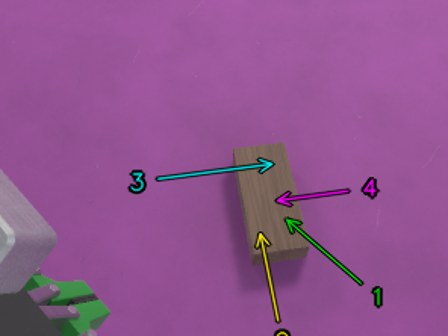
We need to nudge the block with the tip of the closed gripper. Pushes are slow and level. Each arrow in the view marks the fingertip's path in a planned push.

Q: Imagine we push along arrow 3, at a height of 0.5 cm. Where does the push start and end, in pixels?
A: From [157, 178] to [271, 164]

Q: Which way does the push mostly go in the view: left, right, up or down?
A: right

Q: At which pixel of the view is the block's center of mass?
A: [268, 201]

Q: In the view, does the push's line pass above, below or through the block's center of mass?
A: Above it

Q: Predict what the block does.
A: It slides, and turns clockwise by about 40° (seen from above).
